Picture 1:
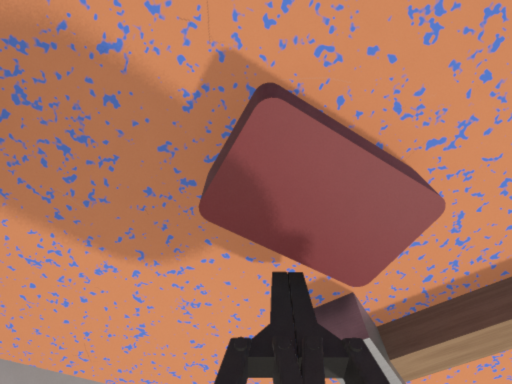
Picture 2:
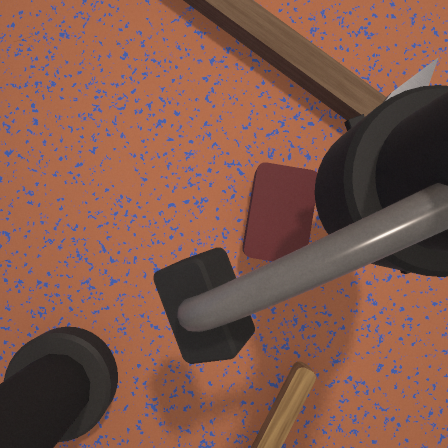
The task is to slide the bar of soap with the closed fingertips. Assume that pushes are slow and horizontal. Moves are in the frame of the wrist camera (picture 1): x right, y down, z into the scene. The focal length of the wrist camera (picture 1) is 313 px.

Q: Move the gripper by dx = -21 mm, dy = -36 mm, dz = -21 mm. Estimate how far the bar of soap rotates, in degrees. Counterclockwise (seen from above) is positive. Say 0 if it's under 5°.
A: -19
